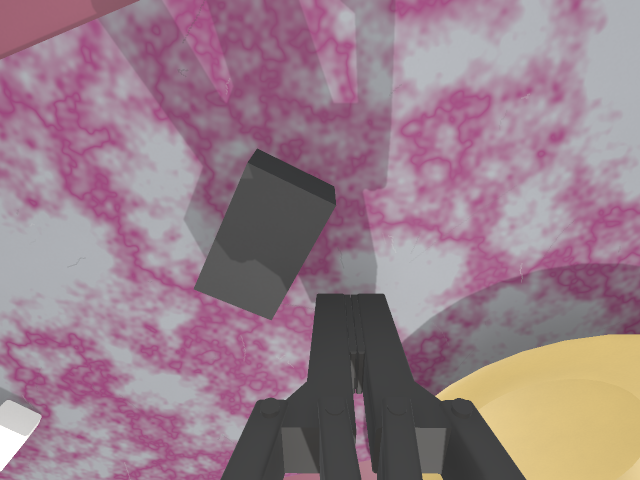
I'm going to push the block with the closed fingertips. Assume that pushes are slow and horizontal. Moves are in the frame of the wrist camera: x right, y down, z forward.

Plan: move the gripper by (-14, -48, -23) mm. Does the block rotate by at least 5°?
Yes.
